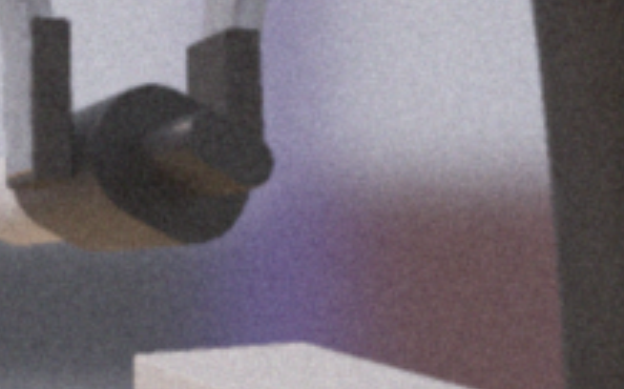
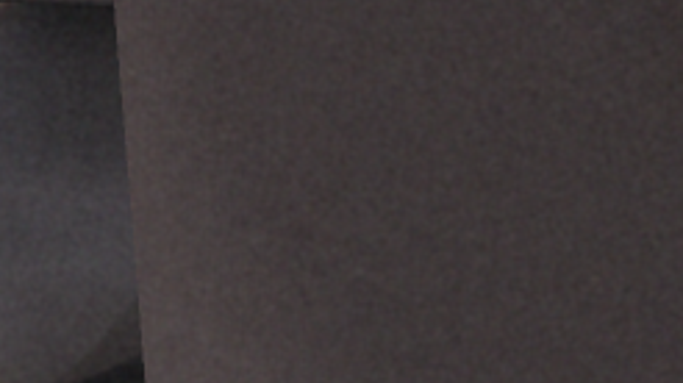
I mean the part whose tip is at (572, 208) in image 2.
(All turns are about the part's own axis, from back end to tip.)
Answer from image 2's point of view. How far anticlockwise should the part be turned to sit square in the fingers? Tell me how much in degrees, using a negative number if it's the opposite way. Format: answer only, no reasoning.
-28
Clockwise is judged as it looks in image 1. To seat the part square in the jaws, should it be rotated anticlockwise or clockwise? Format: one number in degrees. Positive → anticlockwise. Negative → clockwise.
28
